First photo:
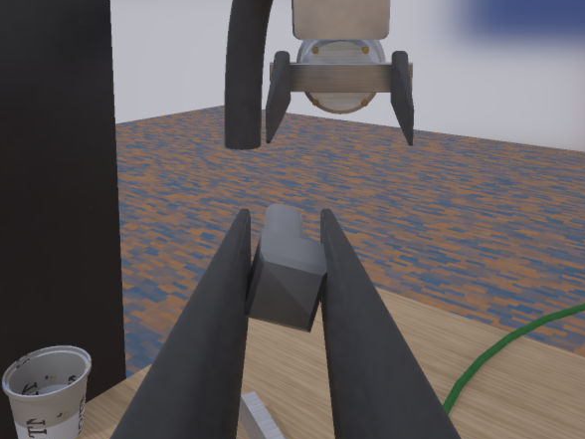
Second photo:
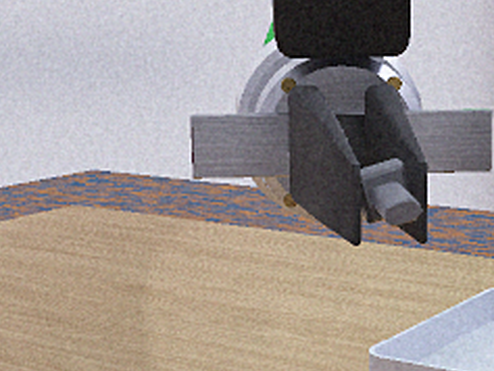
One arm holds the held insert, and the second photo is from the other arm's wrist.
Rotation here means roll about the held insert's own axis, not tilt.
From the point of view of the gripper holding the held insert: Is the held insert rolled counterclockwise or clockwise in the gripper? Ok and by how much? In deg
Clockwise, 16°
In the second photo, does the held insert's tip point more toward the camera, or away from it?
Toward
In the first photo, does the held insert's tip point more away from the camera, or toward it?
Away
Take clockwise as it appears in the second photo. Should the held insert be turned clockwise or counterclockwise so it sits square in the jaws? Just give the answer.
Clockwise
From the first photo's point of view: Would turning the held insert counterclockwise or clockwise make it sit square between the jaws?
Counterclockwise
